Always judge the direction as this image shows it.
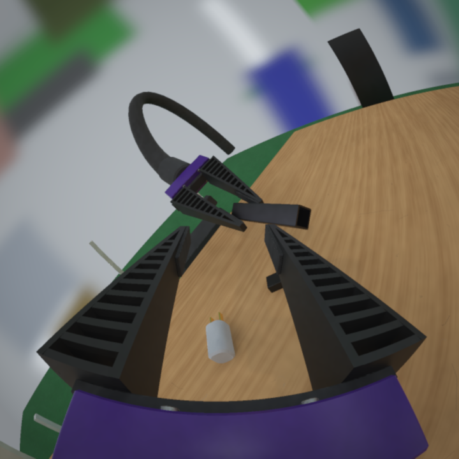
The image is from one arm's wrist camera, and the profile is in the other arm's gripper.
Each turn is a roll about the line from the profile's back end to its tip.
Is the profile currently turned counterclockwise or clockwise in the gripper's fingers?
Counterclockwise
